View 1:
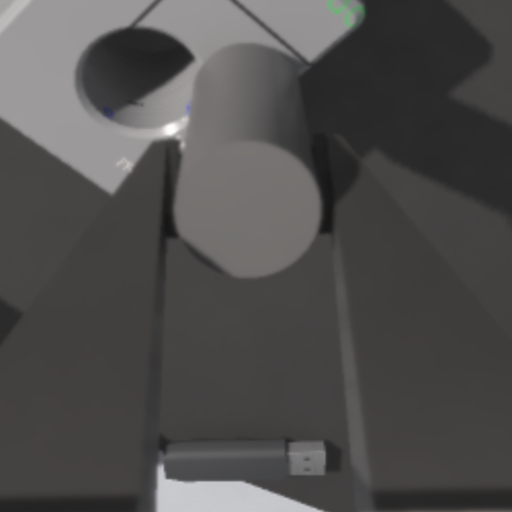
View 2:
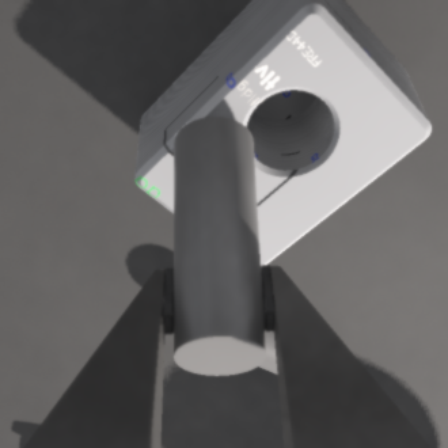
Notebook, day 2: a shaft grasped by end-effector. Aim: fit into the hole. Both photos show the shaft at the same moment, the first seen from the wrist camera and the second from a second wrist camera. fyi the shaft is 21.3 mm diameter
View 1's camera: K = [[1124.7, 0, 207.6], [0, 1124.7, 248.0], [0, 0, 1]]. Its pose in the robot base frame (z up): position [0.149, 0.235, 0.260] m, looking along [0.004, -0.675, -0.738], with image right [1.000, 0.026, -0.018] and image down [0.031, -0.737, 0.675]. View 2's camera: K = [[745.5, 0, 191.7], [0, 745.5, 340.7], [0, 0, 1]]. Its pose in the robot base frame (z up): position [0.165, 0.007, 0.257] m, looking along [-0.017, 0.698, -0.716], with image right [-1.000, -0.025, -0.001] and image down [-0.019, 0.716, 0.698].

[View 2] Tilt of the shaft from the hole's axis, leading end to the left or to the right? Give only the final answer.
Right

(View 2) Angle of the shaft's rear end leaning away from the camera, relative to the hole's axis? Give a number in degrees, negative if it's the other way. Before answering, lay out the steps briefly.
If it were straight, the shaft would be seen about 30° from end-on
It's seen about 49° from end-on
Its rear end leans 49 - 30 = 19° further from the camera, so its leading end points nearer to the camera
Answer: 19

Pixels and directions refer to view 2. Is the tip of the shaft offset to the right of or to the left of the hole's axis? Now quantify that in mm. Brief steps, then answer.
Leading end at [213, 144], hole at [290, 134]
Gap along the axis ≈ 4.6 mm
Pushed straight in, it lands at [213, 136]
Its miss has a component of 76.8 px to the left
Scale that way ≈ 3.7 px/mm
Offset = 76.8 / 3.7 = 20.8 mm
Answer: Left, 20.8 mm
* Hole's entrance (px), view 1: [141, 84]
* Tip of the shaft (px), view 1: [246, 96]
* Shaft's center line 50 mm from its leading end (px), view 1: [247, 181]
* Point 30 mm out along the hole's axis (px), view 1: [131, 178]
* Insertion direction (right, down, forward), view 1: [0.02, -0.67, 0.74]
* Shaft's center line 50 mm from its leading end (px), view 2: [218, 308]
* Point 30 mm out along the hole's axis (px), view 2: [301, 196]
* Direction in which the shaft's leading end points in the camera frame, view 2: [-0.01, -0.90, 0.44]
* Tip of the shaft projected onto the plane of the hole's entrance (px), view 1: [246, 83]

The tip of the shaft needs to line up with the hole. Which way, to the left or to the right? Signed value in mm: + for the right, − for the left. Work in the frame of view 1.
-20.9
